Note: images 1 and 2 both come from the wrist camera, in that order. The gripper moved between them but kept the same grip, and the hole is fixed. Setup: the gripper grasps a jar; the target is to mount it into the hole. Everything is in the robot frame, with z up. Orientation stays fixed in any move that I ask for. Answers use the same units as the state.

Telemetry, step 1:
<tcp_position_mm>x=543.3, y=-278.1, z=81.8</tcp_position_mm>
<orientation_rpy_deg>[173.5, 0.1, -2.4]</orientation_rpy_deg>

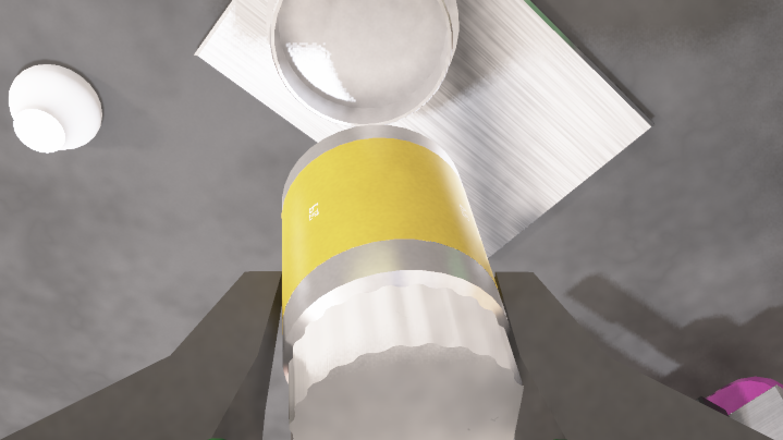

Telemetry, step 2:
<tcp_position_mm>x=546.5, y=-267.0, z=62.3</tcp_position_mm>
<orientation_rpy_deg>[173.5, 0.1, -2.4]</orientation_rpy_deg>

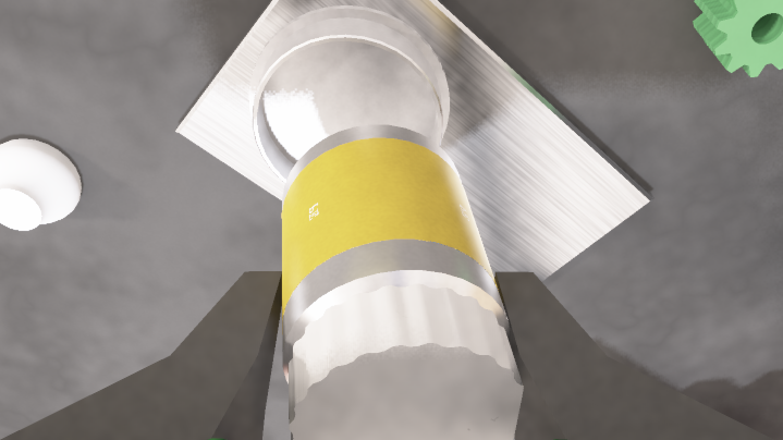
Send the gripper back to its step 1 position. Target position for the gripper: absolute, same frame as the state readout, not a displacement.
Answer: x=543.3, y=-278.1, z=81.8
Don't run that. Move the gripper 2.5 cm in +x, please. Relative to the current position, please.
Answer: x=25.0, y=0.0, z=0.0
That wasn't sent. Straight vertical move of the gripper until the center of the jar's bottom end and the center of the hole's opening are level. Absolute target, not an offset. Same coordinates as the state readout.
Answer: x=546.5, y=-267.0, z=40.3
